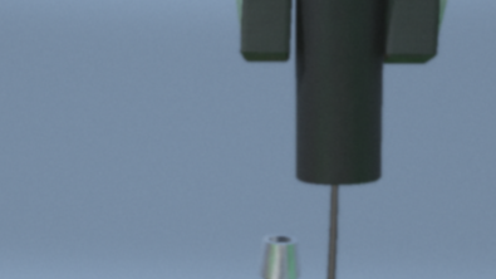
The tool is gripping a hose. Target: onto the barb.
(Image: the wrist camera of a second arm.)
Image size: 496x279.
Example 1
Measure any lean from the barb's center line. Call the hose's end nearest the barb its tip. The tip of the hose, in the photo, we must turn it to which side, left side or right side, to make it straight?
left

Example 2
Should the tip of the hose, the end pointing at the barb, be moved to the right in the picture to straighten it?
No

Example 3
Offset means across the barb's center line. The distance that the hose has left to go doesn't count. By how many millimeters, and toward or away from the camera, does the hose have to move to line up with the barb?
3.1 mm away from the camera.

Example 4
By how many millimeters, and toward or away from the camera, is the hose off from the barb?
3.1 mm toward the camera.

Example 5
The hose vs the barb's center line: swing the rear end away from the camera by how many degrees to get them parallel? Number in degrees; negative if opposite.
-3.3

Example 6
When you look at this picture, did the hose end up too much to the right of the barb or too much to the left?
right
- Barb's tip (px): (280, 239)
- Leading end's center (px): (338, 178)
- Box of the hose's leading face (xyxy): [295, 172, 381, 185]
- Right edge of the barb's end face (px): (298, 240)
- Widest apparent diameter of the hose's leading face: 85 px
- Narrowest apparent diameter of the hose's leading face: 14 px
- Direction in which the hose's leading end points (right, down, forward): [0.04, 0.98, 0.21]
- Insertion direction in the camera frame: [0.00, 0.96, 0.27]
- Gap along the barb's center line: 11.1 mm
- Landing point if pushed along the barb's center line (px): (334, 247)
